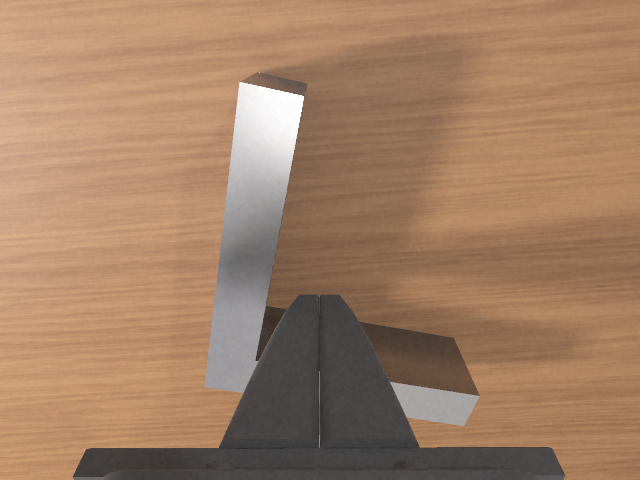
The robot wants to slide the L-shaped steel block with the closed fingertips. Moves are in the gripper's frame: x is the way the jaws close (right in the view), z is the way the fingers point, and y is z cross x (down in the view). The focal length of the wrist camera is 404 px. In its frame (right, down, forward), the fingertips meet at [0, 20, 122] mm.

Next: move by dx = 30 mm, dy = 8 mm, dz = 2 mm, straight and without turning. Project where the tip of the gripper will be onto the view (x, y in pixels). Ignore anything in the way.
[414, 320]

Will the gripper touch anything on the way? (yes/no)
no

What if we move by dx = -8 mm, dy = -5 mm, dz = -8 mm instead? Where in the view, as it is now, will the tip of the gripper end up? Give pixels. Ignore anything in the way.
[291, 310]

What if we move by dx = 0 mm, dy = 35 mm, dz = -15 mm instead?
[319, 419]

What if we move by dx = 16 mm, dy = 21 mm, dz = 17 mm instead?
[361, 316]

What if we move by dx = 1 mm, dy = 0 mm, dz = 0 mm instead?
[321, 305]

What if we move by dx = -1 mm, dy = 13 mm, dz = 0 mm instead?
[316, 335]
